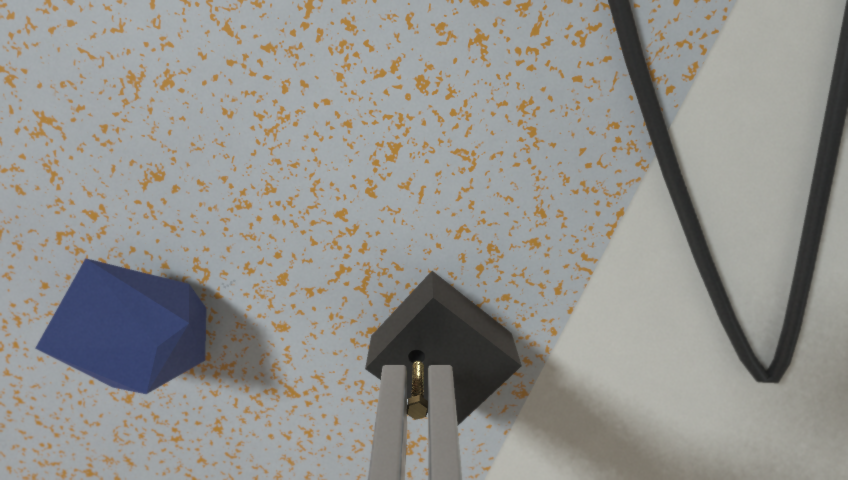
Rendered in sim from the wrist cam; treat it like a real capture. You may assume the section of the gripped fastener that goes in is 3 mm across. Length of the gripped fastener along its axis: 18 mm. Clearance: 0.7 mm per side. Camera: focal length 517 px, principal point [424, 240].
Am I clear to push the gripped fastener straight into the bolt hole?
Yes. It's lined up and straight, so push it straight in.
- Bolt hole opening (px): [416, 357]
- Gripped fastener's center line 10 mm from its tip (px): [417, 389]
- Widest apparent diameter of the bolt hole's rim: 16 px
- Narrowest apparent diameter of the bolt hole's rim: 14 px
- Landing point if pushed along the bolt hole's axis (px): [418, 356]
